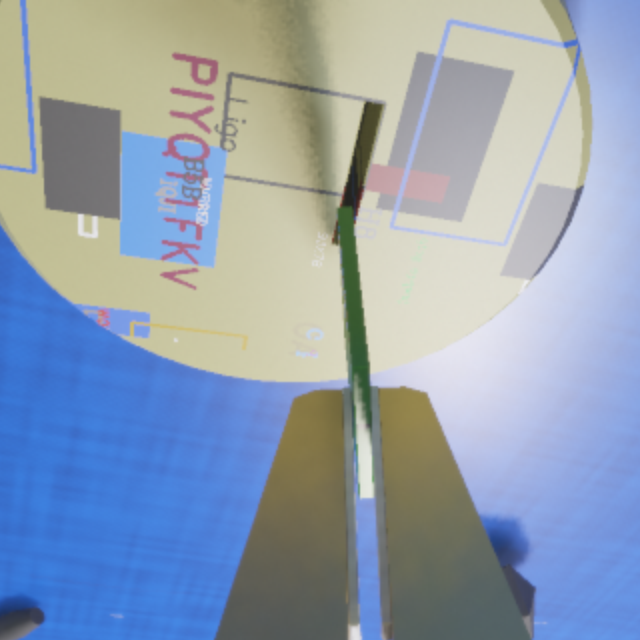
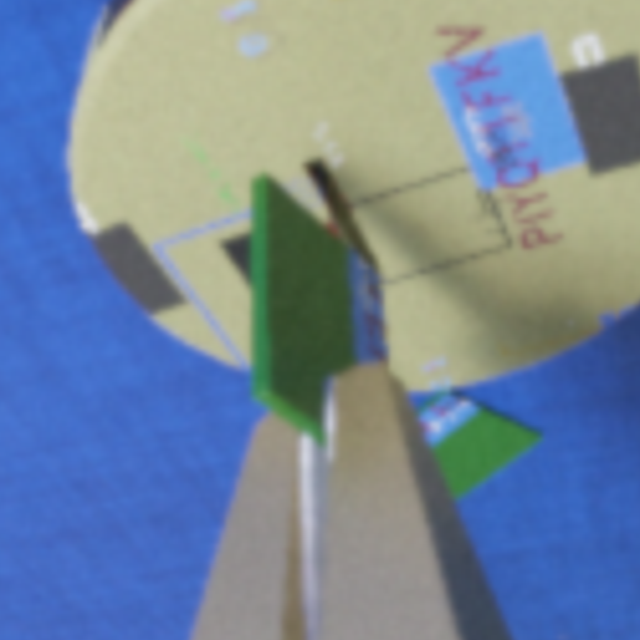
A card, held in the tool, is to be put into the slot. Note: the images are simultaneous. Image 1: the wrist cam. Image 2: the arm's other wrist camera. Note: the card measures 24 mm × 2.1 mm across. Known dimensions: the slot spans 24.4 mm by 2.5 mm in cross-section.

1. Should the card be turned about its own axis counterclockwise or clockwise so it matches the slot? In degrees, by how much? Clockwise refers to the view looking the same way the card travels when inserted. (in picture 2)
clockwise, 13.2 deg
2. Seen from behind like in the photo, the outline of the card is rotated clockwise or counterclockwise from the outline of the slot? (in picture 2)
counterclockwise
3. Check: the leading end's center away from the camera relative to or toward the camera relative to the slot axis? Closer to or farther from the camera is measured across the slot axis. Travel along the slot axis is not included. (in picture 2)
toward
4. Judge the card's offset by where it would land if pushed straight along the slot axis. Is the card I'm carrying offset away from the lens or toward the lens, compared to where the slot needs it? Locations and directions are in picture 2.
It's offset toward the lens.
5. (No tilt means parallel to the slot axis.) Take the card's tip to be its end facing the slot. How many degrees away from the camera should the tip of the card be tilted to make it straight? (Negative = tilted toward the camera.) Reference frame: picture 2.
3.8°
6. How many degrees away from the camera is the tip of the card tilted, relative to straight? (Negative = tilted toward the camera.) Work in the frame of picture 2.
-3.8°
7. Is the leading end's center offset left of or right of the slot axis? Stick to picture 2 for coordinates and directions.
left
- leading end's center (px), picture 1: (348, 276)
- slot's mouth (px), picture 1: (356, 179)
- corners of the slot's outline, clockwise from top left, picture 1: (365, 102), (383, 105), (348, 246), (332, 243)
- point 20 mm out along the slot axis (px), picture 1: (362, 272)
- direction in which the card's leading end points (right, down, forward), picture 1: [-0.11, -0.76, 0.64]
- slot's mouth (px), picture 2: (347, 224)
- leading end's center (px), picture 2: (319, 228)
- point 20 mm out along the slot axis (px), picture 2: (354, 333)
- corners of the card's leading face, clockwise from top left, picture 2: (251, 177), (265, 169), (381, 275), (367, 281)
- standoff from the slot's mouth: 10.1 mm
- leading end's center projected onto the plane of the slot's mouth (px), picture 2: (317, 176)
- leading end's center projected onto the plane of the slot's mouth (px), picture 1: (345, 231)
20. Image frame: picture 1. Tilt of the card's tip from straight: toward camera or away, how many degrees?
Away, 3.4°
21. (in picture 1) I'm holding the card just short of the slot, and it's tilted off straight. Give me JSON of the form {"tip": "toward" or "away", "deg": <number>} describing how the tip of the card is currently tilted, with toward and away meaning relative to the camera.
{"tip": "away", "deg": 3.4}
